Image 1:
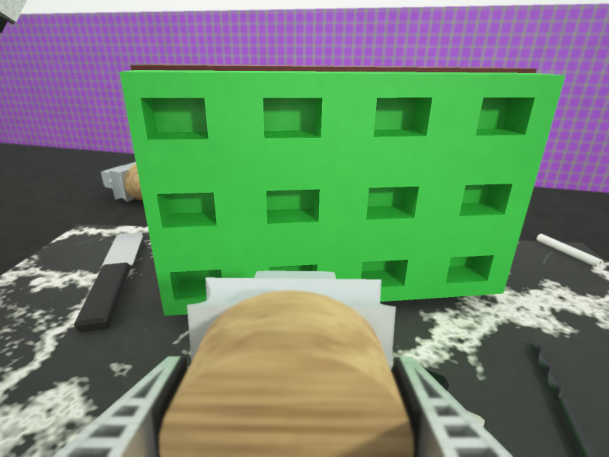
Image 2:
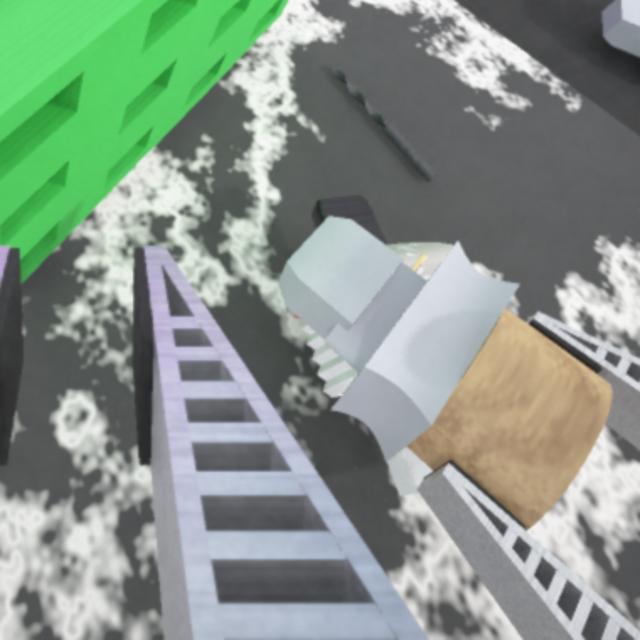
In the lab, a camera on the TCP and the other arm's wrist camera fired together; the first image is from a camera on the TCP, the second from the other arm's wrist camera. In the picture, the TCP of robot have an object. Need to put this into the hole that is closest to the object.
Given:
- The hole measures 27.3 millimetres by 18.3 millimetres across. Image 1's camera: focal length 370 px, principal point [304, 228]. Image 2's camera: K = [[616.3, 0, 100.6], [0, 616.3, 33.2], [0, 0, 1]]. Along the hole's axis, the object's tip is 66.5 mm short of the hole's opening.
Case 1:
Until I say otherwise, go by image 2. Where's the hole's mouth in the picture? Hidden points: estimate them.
[147, 96]
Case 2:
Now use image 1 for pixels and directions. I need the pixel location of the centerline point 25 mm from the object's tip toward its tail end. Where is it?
[293, 323]
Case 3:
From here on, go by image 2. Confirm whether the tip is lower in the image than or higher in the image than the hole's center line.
lower
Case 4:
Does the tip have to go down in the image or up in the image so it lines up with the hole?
up
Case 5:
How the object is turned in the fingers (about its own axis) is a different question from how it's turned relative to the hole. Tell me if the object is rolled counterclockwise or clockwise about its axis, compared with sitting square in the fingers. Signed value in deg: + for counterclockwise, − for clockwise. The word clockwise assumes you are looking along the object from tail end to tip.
-0.6
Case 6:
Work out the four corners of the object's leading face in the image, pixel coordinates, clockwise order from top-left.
[329, 216], [318, 239], [277, 283], [287, 261]
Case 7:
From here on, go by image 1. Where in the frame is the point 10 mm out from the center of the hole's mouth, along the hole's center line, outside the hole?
[295, 214]
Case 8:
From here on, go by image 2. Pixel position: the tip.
[303, 250]
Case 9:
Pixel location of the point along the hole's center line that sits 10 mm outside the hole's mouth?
[171, 114]
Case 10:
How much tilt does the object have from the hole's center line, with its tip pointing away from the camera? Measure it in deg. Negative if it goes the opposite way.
12.6
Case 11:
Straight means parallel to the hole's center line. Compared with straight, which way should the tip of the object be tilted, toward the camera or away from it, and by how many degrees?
Toward the camera, 12.6°
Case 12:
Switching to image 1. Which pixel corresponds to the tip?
[295, 289]
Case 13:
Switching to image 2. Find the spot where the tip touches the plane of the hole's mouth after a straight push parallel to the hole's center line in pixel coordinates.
[135, 115]
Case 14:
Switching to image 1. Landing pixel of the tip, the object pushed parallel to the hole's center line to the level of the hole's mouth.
[283, 217]
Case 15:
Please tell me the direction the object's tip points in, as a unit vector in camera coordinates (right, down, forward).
[0.00, -0.25, 0.97]
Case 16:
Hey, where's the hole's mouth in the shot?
[293, 206]
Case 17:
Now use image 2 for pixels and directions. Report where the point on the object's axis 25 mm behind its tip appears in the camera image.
[379, 311]
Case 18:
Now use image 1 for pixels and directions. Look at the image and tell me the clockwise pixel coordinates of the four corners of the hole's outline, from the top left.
[266, 190], [319, 189], [318, 221], [267, 223]
